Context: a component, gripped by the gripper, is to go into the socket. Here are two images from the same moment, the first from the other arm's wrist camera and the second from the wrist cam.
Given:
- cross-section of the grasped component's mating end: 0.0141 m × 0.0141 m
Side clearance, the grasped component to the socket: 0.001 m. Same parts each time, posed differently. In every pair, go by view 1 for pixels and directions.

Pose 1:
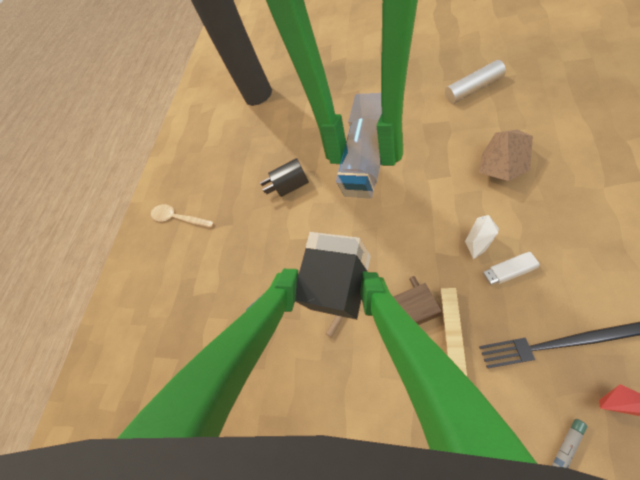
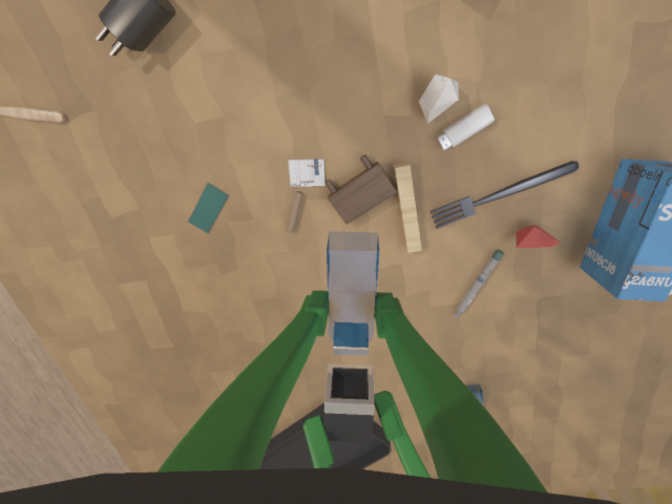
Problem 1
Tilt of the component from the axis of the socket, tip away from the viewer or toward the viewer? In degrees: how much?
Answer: 0°

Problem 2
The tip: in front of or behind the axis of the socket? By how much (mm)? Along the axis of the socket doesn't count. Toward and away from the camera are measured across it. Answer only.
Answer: 0.0 mm

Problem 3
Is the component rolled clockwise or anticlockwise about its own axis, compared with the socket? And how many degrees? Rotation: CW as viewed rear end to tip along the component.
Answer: 0°

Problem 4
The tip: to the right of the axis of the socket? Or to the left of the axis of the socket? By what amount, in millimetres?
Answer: 0.0 mm

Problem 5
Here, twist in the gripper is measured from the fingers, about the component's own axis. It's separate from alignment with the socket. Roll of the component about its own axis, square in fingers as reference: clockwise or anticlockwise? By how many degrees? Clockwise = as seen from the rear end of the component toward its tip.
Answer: 0°
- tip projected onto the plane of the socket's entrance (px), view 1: (341, 243)
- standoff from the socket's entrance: 26.3 mm

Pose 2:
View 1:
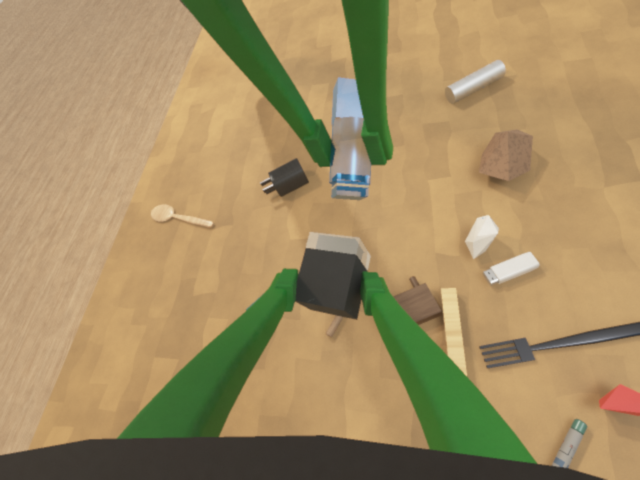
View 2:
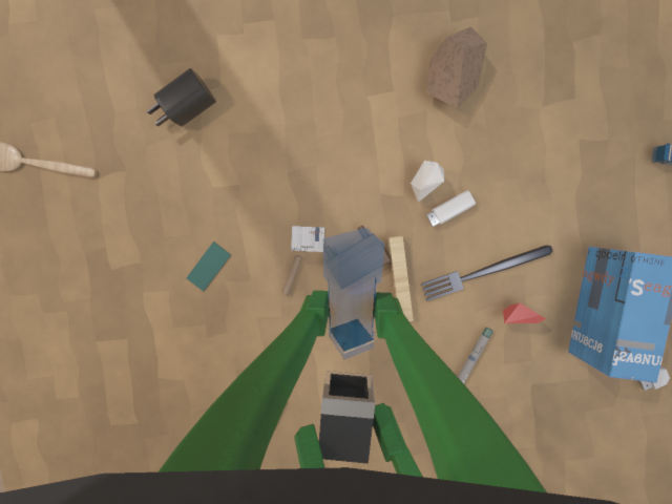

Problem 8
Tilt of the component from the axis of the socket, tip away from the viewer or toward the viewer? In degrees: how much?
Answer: 18° away

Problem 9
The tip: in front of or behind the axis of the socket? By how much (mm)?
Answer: 1.6 mm in front

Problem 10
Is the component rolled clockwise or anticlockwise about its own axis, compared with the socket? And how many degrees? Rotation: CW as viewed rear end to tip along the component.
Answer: 29° anticlockwise

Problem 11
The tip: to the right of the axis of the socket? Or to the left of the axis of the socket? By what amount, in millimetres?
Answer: 1.6 mm left

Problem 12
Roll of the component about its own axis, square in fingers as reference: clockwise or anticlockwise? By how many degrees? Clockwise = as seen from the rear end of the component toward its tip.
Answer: 29° anticlockwise
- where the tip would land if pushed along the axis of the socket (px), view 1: (338, 241)
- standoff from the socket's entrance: 21.5 mm

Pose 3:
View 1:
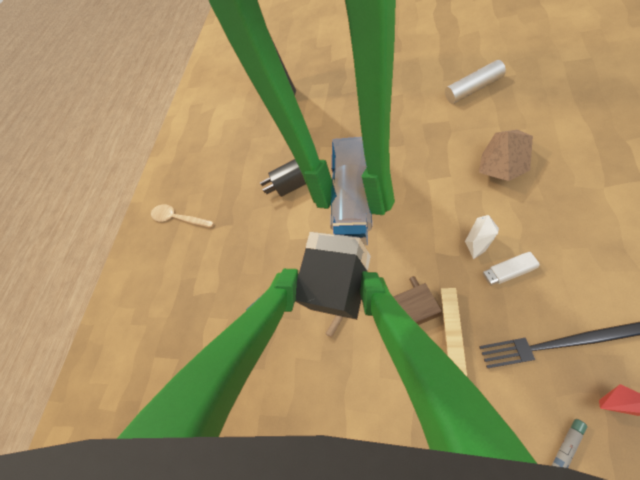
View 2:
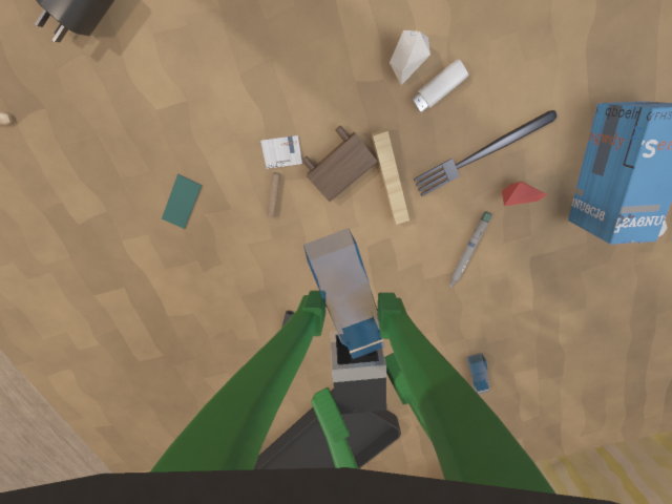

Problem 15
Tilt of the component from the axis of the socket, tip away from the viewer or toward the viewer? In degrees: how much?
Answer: 5° toward

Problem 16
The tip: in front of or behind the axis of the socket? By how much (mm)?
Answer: 0.8 mm in front

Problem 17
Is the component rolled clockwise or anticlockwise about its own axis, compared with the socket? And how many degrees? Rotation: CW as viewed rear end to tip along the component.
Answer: 8° anticlockwise

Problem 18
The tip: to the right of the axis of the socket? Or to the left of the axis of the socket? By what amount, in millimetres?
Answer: 3.7 mm right

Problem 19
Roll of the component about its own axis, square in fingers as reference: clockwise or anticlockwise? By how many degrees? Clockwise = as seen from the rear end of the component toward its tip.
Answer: 14° anticlockwise
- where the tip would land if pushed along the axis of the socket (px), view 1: (349, 245)
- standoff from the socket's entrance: 2.3 mm

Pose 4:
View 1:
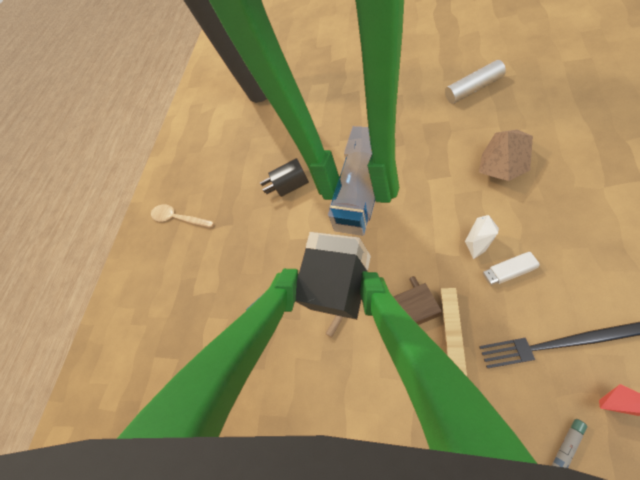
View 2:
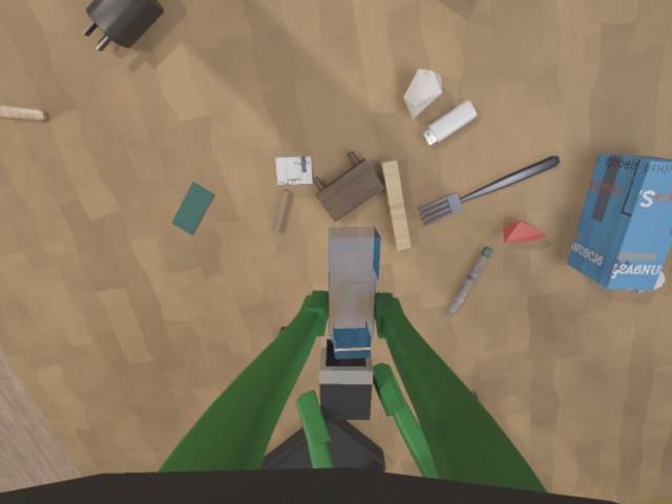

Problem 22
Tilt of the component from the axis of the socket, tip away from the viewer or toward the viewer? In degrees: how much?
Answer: 6° toward

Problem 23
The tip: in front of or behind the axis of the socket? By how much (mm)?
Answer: 5.0 mm in front

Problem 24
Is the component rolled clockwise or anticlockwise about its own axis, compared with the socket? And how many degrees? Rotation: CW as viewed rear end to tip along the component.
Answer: 5° anticlockwise

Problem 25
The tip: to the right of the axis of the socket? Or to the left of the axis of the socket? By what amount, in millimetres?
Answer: 0.2 mm right

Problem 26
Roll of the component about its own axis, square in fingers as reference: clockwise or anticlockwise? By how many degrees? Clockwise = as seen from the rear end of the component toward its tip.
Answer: 8° anticlockwise
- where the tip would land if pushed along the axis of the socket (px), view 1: (342, 240)
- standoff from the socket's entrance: 6.5 mm
